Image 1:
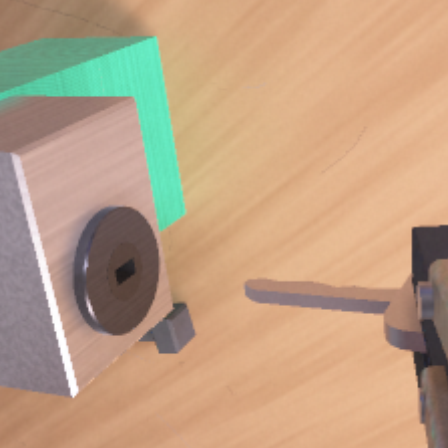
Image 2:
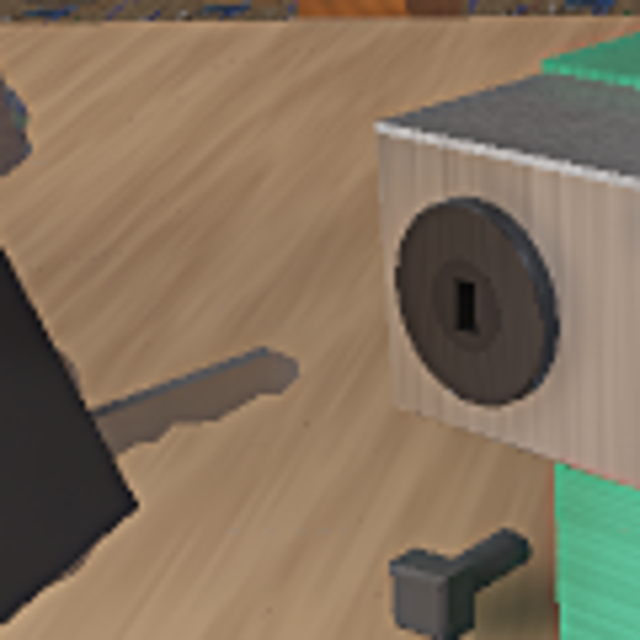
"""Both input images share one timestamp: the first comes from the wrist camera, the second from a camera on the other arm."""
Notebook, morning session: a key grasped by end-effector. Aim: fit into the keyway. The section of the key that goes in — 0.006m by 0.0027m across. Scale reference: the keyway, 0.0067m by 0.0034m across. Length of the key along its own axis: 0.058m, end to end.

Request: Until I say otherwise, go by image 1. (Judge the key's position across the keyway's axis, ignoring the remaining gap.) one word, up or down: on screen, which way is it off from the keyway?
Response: down
